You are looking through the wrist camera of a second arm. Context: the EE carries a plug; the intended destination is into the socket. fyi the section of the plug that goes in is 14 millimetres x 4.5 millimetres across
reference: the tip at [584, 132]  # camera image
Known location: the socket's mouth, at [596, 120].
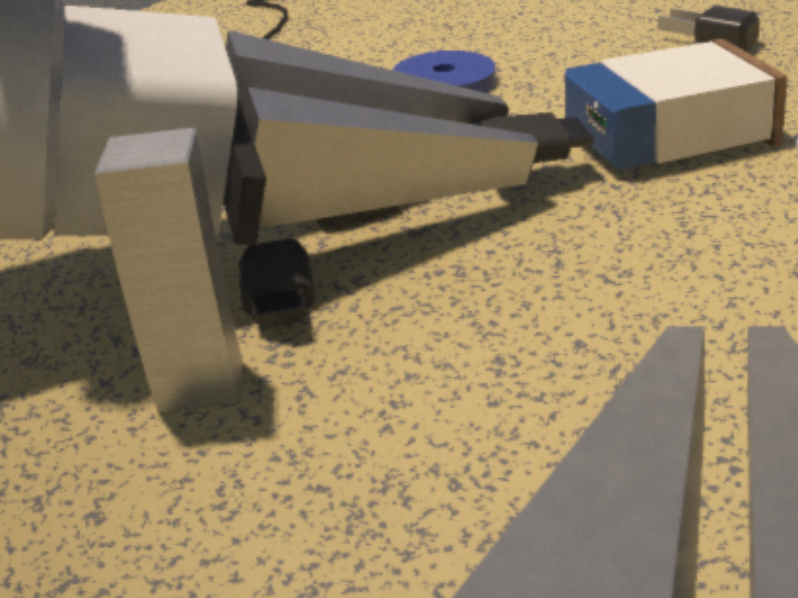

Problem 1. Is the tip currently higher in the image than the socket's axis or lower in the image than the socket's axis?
lower
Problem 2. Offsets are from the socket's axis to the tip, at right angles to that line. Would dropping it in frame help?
No
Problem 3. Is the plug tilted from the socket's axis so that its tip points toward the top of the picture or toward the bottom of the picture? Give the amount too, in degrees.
down, 5 degrees
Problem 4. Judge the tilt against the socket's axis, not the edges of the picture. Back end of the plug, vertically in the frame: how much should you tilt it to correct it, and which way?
5°, down
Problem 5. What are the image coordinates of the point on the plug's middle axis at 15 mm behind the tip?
[542, 137]
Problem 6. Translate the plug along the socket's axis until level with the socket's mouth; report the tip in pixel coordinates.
[598, 129]
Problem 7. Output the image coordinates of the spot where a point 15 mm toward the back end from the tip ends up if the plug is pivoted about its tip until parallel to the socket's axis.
[542, 141]
